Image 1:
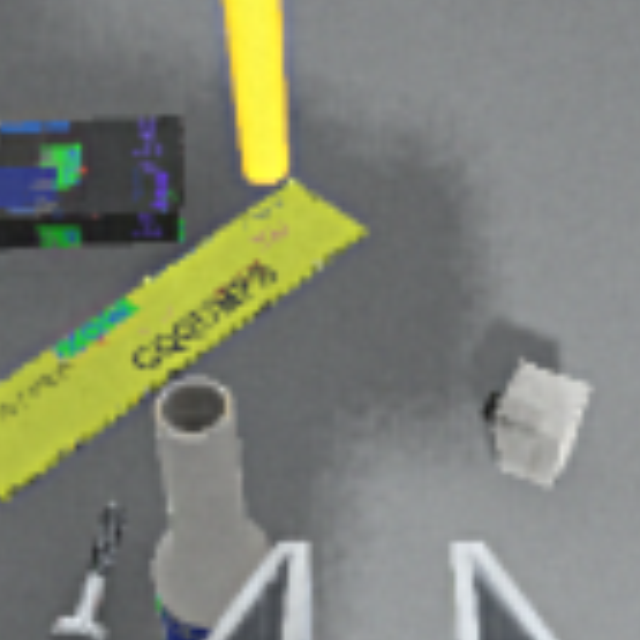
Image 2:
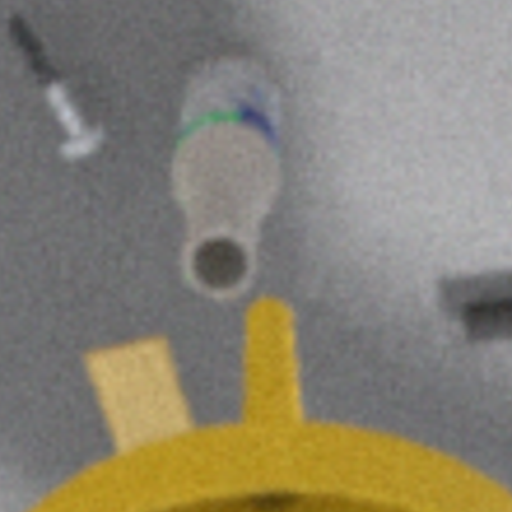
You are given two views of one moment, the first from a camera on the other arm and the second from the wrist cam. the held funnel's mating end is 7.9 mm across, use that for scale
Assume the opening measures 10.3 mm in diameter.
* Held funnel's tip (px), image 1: (265, 167)
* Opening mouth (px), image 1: (193, 406)
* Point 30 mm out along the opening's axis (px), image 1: (177, 277)
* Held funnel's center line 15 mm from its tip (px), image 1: (258, 86)
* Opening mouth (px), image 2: (219, 263)
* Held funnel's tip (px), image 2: (268, 317)
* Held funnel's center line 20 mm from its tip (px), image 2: (270, 384)
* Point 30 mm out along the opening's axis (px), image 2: (213, 336)
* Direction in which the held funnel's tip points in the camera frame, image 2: [-0.02, -0.50, 0.87]
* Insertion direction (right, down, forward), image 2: [0.00, -0.47, 0.88]
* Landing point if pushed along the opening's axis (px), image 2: (269, 202)
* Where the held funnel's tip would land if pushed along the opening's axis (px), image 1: (279, 385)

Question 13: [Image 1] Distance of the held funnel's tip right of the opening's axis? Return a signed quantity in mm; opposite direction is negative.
+14.1

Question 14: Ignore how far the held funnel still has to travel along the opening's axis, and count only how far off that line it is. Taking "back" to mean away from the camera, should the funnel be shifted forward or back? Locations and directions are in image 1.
forward

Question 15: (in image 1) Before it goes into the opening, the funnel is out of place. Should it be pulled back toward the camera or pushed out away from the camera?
Pulled back
